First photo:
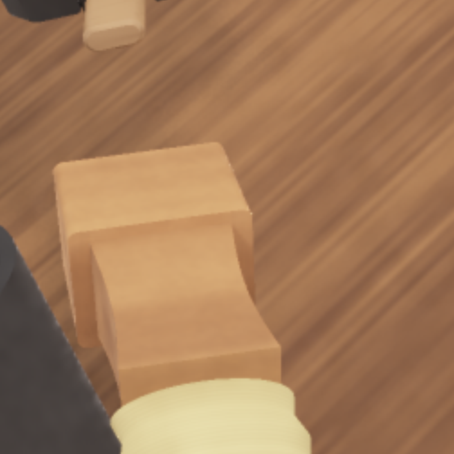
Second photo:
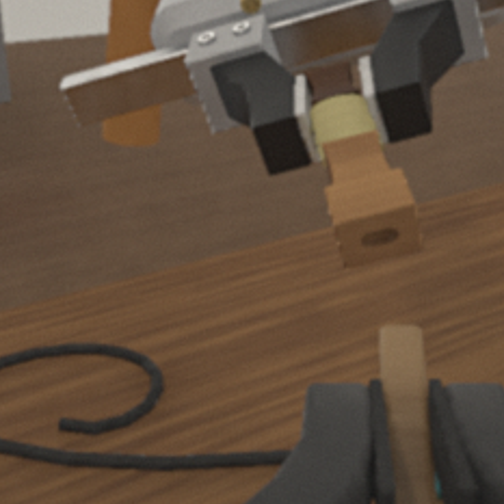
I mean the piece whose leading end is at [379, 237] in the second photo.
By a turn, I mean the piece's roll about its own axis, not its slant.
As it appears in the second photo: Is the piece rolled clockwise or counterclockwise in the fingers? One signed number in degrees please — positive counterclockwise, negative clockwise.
-5

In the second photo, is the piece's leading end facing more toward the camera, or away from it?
Toward
